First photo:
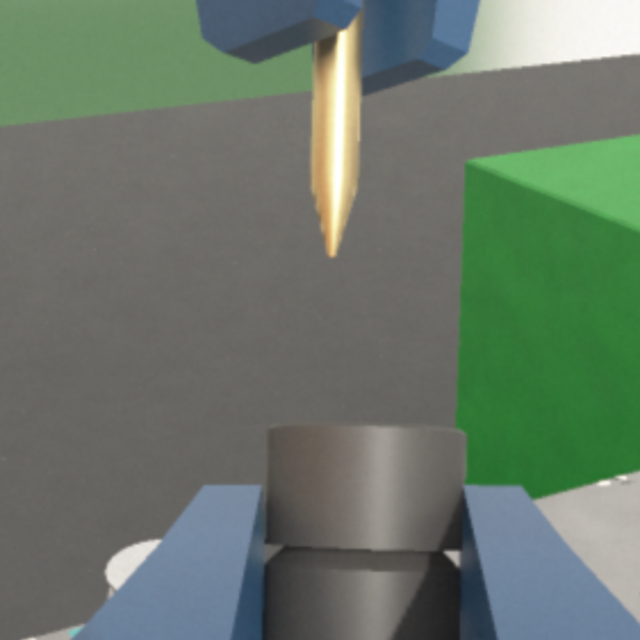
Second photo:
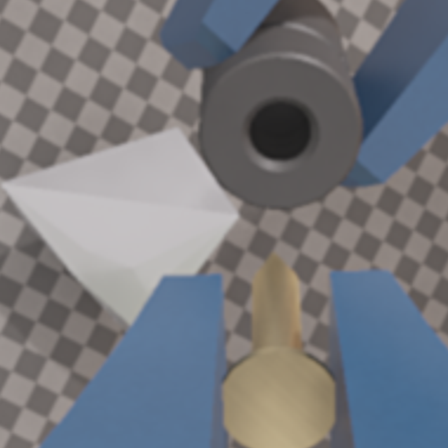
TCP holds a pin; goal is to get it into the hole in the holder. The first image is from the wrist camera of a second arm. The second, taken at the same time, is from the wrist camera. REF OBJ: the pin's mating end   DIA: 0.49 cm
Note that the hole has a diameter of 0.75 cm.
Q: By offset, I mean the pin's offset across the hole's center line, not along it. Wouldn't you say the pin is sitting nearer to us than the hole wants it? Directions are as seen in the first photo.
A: No
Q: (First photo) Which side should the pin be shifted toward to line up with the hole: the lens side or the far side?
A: the lens side
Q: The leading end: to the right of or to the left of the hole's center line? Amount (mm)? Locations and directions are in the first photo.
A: 4 mm left
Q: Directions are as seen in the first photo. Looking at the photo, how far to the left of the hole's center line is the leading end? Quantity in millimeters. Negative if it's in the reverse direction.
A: 4
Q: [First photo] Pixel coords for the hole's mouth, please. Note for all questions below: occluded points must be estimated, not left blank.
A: [367, 428]
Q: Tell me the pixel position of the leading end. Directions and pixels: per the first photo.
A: [331, 257]
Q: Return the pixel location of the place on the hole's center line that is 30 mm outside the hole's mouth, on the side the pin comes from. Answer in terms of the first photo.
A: [377, 120]
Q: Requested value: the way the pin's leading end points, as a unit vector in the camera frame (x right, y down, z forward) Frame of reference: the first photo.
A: [-0.03, 1.00, 0.00]
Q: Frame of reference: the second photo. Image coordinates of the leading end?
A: [274, 255]
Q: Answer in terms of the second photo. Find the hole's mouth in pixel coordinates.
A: [280, 134]
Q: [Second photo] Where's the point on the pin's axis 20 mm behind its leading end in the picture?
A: [277, 343]
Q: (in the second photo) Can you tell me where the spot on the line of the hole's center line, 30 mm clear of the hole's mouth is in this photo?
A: [290, 236]
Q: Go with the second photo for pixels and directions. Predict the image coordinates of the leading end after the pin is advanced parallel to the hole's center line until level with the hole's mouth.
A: [270, 194]
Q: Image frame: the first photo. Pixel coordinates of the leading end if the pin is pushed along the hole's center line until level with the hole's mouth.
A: [326, 431]
